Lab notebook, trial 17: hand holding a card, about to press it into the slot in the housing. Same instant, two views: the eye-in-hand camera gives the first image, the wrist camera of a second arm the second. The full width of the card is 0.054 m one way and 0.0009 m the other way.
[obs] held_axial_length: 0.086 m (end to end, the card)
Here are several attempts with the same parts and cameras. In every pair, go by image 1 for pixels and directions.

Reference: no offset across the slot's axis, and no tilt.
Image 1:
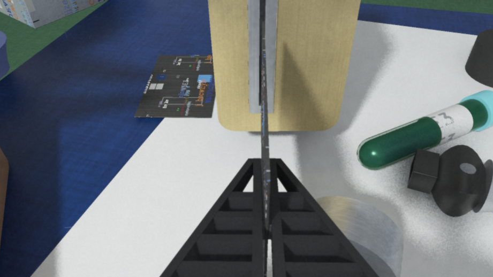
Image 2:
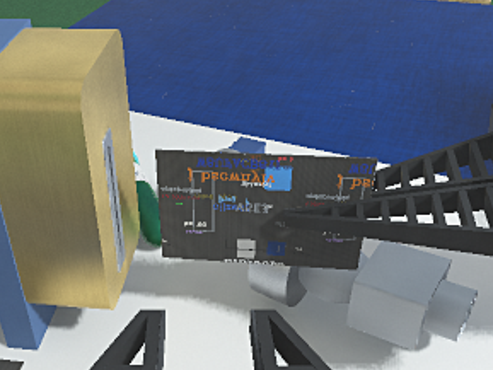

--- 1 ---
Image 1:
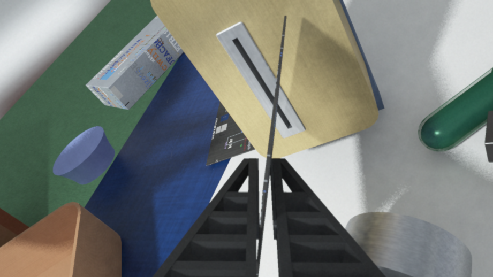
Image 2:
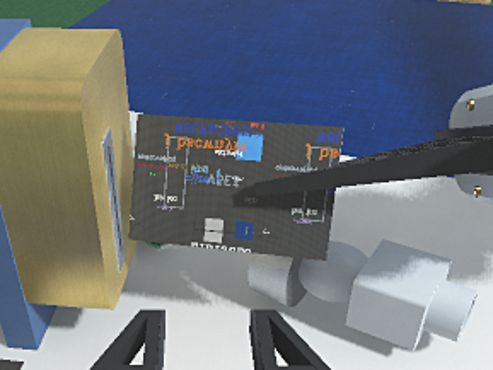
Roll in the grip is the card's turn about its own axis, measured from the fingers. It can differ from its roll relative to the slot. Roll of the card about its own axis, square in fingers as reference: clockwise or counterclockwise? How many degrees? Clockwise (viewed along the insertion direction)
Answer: 2° clockwise
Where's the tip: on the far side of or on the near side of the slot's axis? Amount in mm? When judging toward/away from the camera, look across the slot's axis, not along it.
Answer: 11 mm to the near side
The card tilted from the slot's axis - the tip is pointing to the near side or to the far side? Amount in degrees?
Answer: 2° to the near side
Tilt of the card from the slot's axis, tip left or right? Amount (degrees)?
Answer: 4° right
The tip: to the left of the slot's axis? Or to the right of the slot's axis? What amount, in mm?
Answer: 7 mm right
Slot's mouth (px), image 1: x=264, y=87
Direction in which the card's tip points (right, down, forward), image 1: [0.14, -0.72, 0.68]

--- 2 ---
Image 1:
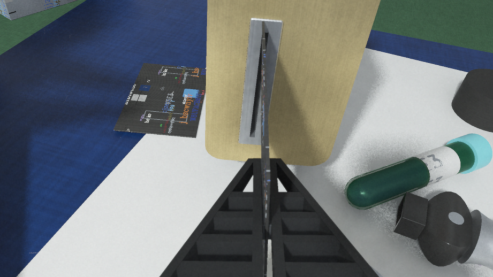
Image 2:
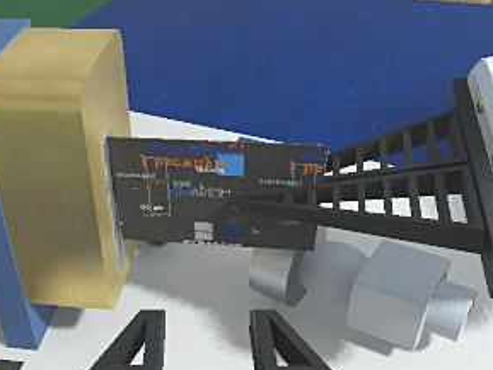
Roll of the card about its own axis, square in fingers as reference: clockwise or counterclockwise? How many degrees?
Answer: 0°
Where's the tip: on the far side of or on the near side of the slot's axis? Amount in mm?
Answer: 5 mm to the near side
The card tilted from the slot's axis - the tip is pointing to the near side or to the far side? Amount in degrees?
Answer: 0°
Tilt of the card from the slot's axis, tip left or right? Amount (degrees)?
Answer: 0°
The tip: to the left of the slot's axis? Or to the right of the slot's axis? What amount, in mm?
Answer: 2 mm right
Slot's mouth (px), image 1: x=258, y=90
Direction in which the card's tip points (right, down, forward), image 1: [0.03, -0.68, 0.73]

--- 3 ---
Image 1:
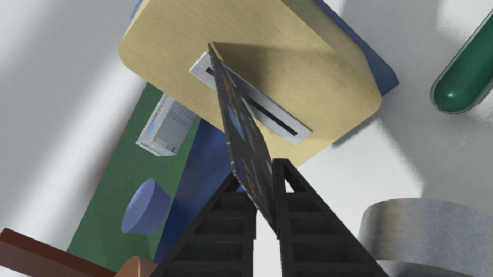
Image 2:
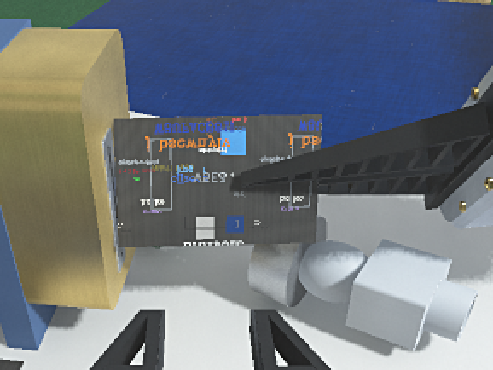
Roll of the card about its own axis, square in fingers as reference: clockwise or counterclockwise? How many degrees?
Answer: 25° counterclockwise
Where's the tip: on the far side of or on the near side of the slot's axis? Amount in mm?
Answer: 6 mm to the near side
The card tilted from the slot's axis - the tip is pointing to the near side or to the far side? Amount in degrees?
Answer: 7° to the far side
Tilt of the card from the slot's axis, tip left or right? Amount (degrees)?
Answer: 9° left
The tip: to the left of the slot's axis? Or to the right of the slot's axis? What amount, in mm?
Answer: 8 mm left
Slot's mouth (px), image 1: x=254, y=104
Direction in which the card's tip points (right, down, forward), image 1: [-0.13, -0.58, 0.80]
